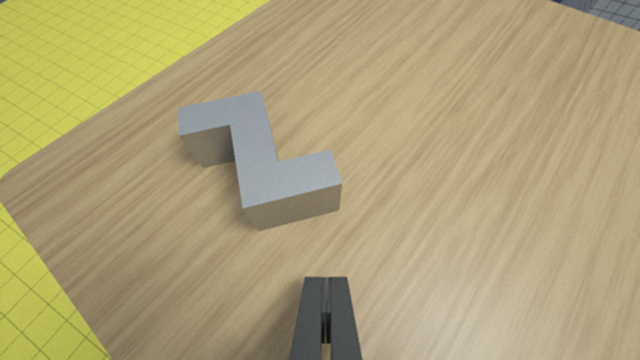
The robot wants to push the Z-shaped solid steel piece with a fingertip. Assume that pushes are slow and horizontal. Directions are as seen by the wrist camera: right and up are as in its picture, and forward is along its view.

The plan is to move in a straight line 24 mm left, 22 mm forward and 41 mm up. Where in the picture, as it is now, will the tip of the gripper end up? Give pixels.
(280, 201)

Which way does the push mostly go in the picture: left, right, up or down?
up

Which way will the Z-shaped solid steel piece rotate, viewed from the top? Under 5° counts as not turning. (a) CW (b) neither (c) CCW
b
